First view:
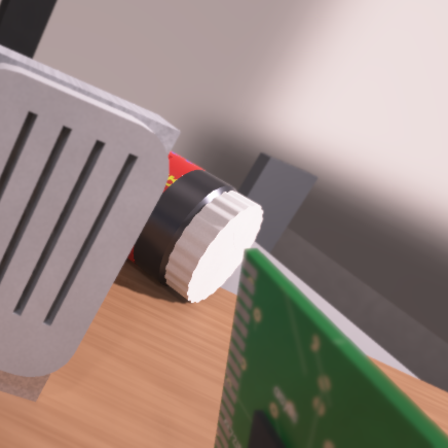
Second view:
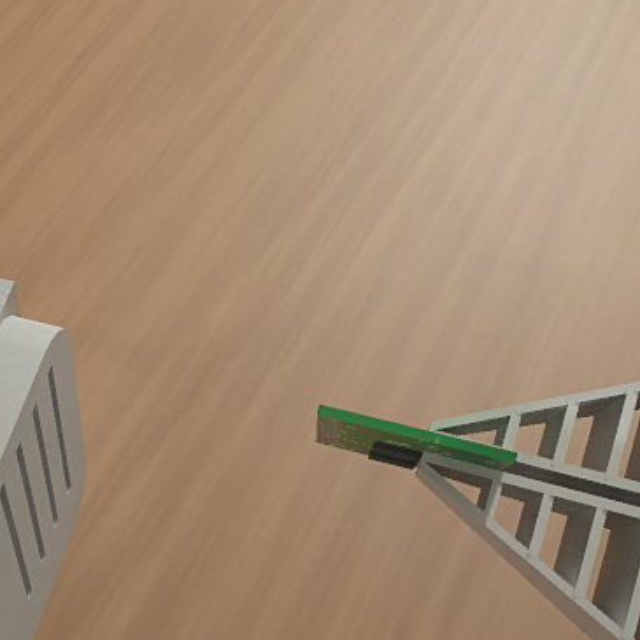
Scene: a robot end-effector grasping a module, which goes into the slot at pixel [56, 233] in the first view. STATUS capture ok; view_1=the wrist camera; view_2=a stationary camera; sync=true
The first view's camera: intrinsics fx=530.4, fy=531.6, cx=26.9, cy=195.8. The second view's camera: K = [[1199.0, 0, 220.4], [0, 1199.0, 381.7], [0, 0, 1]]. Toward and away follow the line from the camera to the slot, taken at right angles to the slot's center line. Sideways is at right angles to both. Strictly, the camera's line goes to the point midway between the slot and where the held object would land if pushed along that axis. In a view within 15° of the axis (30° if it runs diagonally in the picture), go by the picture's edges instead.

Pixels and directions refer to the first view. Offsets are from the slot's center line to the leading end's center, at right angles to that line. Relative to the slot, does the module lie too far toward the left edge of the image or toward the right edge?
It lies too far toward the right edge.

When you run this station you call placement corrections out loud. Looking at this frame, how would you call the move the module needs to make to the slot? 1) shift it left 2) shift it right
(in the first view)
1

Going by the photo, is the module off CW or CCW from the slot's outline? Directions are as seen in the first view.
It's off 23.9° CCW.

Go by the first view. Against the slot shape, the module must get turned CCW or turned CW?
CW

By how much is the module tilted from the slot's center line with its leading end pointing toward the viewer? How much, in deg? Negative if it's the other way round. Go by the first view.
0.0

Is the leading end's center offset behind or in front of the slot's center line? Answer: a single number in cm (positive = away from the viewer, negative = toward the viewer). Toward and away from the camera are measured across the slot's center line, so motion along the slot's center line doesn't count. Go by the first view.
1.09

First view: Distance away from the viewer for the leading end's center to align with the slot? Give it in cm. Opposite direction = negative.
-1.09
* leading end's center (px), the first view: (228, 386)
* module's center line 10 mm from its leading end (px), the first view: (262, 445)
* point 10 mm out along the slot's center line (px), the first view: (61, 255)
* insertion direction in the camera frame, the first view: [-0.05, -0.36, 0.93]
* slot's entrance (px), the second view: (46, 471)
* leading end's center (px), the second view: (317, 425)
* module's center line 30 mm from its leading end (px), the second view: (492, 468)
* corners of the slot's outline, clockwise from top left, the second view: (36, 402), (58, 519), (54, 529), (32, 412)
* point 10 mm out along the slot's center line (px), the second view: (103, 485)
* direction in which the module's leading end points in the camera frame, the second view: [-0.97, -0.24, 0.11]
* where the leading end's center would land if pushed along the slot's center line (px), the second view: (80, 366)
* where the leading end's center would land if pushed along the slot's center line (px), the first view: (146, 247)

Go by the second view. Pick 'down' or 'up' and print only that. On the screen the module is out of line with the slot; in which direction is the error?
up

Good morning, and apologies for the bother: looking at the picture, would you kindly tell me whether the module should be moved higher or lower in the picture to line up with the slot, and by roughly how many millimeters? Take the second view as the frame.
Lower, by 18.7 mm

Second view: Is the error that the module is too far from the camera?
Yes

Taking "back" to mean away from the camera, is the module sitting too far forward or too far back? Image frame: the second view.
too far back
